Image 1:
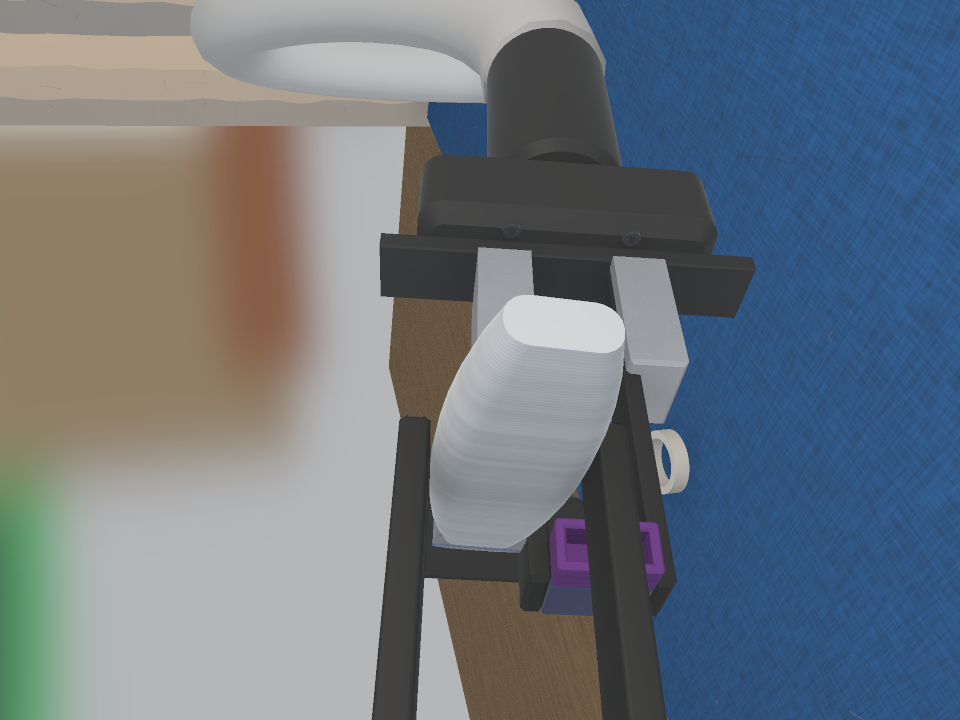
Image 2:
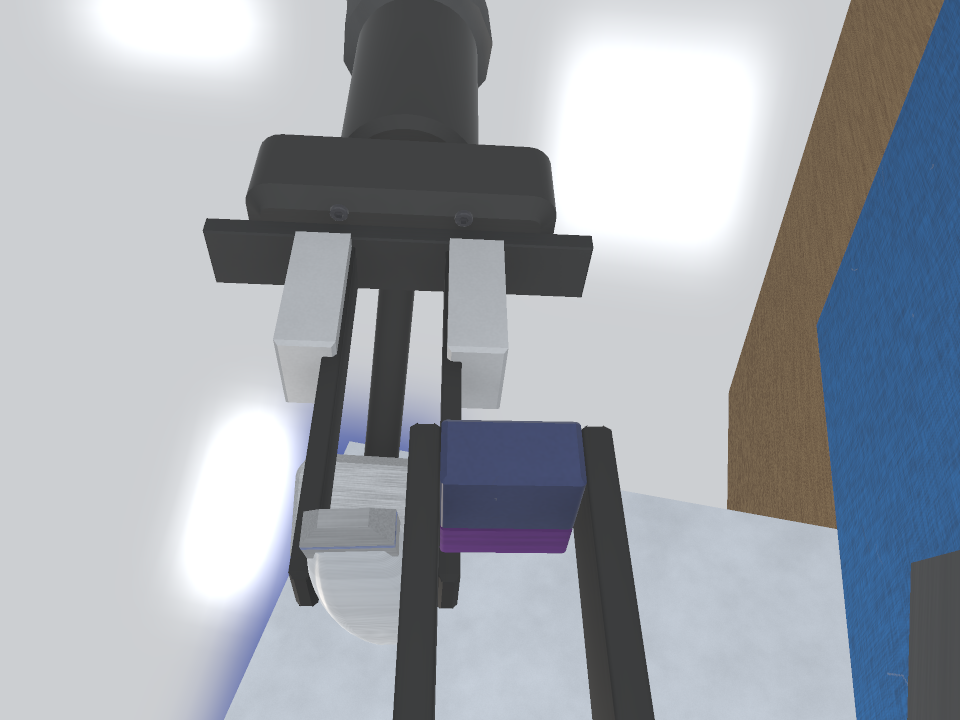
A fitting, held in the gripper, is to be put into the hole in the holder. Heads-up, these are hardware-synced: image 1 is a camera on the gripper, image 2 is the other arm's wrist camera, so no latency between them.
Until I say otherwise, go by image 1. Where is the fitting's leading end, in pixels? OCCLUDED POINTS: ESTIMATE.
(473, 541)
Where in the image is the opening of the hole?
(609, 544)
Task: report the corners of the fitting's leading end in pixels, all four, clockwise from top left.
(451, 531), (495, 535), (495, 551), (450, 548)
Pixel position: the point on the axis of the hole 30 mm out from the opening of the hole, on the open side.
(647, 464)
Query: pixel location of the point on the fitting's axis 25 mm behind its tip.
(496, 486)
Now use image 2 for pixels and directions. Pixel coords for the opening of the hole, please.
(502, 523)
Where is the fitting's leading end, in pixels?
(343, 518)
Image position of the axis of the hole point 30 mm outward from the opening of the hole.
(492, 591)
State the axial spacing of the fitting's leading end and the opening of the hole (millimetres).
1
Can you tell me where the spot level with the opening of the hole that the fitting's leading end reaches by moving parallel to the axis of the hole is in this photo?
(342, 516)
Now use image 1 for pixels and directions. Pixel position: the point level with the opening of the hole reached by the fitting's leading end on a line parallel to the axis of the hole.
(472, 543)
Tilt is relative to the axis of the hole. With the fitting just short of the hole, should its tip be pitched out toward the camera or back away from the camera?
Out toward the camera
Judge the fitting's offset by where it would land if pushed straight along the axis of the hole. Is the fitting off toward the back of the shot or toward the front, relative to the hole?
Toward the front
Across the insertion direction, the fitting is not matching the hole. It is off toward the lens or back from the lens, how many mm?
Toward the lens, 9 mm.
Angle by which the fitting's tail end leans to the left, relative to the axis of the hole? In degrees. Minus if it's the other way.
-6
